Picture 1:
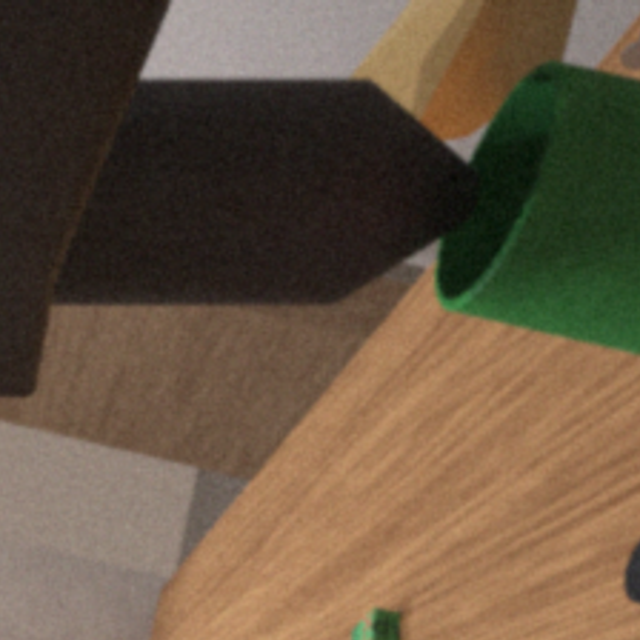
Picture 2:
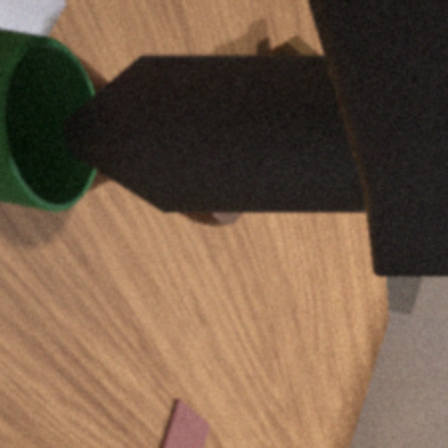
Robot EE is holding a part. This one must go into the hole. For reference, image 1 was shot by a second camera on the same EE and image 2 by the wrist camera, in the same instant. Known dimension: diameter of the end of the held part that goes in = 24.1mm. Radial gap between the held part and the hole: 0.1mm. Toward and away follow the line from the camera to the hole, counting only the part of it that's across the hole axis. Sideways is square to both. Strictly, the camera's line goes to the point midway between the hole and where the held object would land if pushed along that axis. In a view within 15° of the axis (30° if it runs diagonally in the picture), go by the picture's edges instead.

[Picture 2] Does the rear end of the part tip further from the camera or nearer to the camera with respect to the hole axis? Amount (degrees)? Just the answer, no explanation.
further, 10°
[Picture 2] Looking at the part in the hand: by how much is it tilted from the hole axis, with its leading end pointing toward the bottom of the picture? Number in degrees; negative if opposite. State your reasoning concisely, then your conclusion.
Leading end at (72, 137)
30 mm back along its center line: (248, 137)
If it were straight, that would be at (239, 167)
The difference has a component of 32.5 px toward the top of the picture
At about 6.47 px/mm, that's 32.5 / 6.47 = 5.0 mm
Its rear end leans asin(5.0 / 30) = 10° that way, so its leading end points toward the bottom of the picture
=> 10
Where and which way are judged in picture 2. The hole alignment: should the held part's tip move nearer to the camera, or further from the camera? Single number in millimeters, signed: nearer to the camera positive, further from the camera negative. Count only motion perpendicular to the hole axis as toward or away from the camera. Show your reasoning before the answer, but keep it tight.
Picture 2: leading end at (72, 137), hole at (56, 128)
Picture 1: leading end at (466, 196), hole at (491, 191)
Let g be the gap along the axis, d the offset away from picture 2's camera, and s the offset downward in picture 2
s ≈ 0.9 mm
In picture 2 it looks 2.4 mm out along the axis: 0.82 g + 0.57 d = 2.4
In picture 1 it looks 1.1 mm across the axis (down is positive): 0.99 d - 0.12 s = 1.1
Solving: g = 2.1 mm, d = 1.2 mm
=> 1.2
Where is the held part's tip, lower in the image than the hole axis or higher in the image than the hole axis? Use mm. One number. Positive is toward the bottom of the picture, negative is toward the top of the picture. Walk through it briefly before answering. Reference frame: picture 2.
Leading end at (72, 137), hole at (56, 128)
Gap along the axis ≈ 2.1 mm
Pushed straight in, it lands at (60, 135)
Its miss has a component of 5.8 px toward the bottom of the picture
Scale that way ≈ 6.46 px/mm
Offset = 5.8 / 6.46 = 0.9 mm
=> 0.9
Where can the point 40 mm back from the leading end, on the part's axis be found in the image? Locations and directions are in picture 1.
(128, 196)
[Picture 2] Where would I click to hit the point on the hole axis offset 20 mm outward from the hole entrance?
(167, 148)
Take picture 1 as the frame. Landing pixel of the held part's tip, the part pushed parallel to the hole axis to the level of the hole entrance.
(484, 200)
